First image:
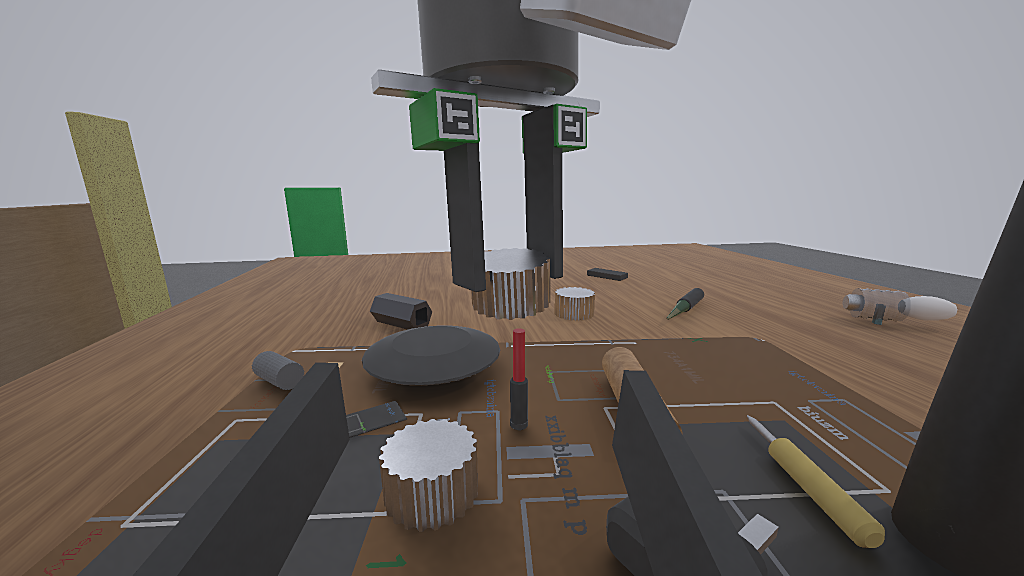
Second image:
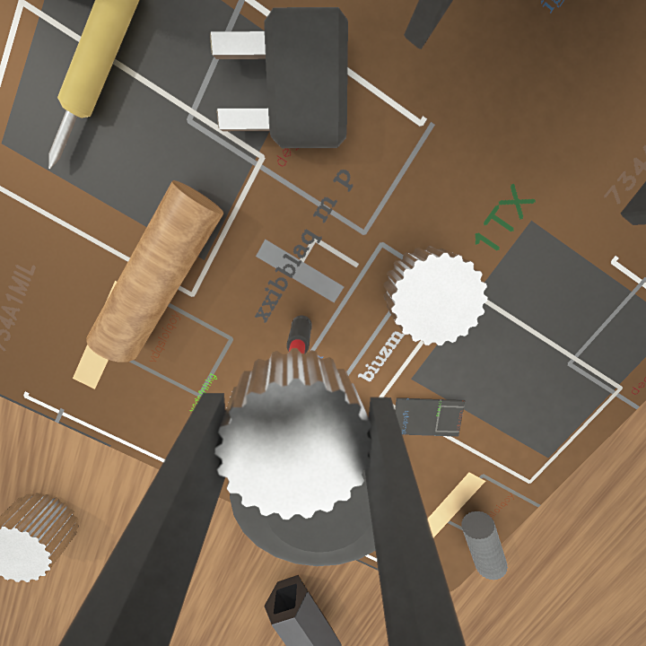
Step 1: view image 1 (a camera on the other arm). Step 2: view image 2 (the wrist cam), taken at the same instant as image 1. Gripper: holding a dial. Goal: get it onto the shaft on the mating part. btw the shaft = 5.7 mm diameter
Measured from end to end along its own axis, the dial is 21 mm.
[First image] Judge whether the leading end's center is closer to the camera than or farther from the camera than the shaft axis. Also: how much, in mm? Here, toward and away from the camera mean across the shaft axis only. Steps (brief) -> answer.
The first image: leading end at (511, 302), shaft at (519, 330)
The second image: leading end at (294, 409), shaft at (291, 376)
Let g be the gap along the axis, d the offset away from the first image's camera, and s the offset to the right in the first image
s ≈ -3.5 mm
In the first image it looks 12.9 mm out along the axis: 0.93 g + 0.36 d = 12.9
In the second image it looks 8.7 mm out along the axis: 0.46 g + 0.82 d - 0.35 s = 8.7
Solving: g = 13.2 mm, d = 1.7 mm
=> farther, 1.7 mm
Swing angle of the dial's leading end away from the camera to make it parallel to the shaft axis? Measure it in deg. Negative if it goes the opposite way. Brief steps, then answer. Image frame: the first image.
If it were straight, the dial would be seen about 73° from end-on
It's seen about 66° from end-on
Its tail end leans 73 - 66 = 7° closer to the camera, so its leading end points farther from the camera
=> -7
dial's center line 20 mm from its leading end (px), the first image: (509, 261)
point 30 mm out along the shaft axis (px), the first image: (519, 267)
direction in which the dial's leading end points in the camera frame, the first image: [0.05, 0.93, 0.37]
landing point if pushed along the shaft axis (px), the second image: (298, 386)
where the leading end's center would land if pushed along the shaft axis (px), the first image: (511, 329)
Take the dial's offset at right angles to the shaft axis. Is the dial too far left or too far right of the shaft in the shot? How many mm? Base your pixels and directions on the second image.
Right, 2.4 mm
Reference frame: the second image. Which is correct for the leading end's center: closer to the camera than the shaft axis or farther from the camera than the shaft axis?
farther
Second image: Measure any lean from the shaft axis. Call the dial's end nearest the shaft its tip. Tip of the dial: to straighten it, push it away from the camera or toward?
Toward
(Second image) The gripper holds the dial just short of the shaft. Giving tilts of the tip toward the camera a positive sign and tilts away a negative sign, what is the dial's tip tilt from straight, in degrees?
-5°
